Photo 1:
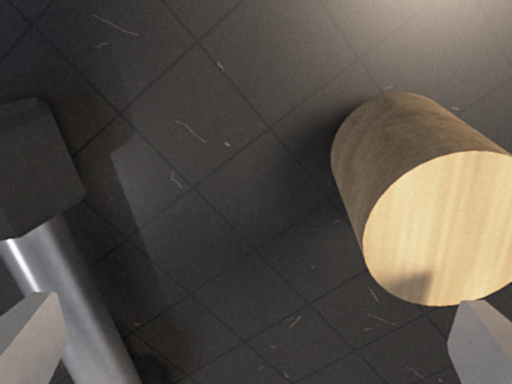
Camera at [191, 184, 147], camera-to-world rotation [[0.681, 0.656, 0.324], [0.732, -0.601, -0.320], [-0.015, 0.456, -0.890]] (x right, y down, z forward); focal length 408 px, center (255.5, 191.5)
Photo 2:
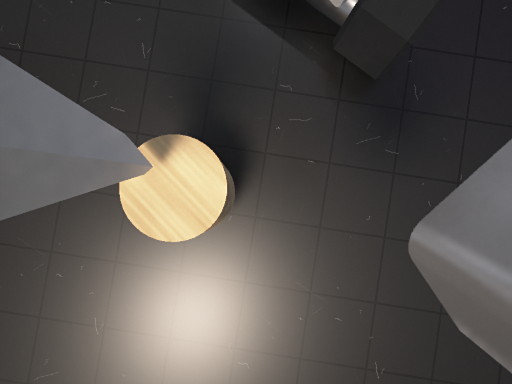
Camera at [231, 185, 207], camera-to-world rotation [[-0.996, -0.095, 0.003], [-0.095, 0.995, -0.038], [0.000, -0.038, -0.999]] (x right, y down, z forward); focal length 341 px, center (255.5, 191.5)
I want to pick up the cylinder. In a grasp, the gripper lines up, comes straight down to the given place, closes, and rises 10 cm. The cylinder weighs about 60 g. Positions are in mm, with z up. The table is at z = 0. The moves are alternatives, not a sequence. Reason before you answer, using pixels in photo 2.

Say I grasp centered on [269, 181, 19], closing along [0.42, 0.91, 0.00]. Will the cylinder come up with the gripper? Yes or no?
Open fingertips: [142, 268] and [234, 114]
Their height above the table: 19 mm
Way in: clear.
The fingers overlap it by 38 mm from their tips.
Width at the pads: 46 mm
Once gripped, the pads press on it head-on.
Weight: about 60 g
Center of mass: [186, 190], 1 mm horizontally from the middle of where it's gripped
The pads can hold that.
Answer: Yes

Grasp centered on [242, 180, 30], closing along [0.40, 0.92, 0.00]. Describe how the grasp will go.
Open fingertips: [191, 277] and [283, 110]
Their height above the table: 30 mm
Way in: clear.
The fingers overlap it by 27 mm from their tips.
They meet a corner or a slope.
That's too steep for friction to hold.
Answer: It slips out as the fingers close.

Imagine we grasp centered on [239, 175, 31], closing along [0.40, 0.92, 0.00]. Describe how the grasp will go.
Open fingertips: [196, 268] and [289, 100]
Their height above the table: 31 mm
Way in: clear.
The fingers overlap it by 27 mm from their tips.
They meet a corner or a slope.
That's too steep for friction to hold.
Answer: It slips out as the fingers close.

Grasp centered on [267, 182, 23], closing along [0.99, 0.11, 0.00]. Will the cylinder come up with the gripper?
Open fingertips: [99, 194] and [282, 192]
Their height above the table: 23 mm
Way in: clear.
The fingers overlap it by 35 mm from their tips.
Width at the pads: 46 mm
Once gripped, the pads press on it head-on.
Weight: about 60 g
Center of mass: [186, 190], 1 mm horizontally from the middle of where it's gripped
The pads can hold that.
Answer: Yes.

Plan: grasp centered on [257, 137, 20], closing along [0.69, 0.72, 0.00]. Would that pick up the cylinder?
Open fingertips: [149, 172] and [285, 56]
Their height above the table: 20 mm
Way in: a finger hits the cylinder at [133, 176].
Answer: No.
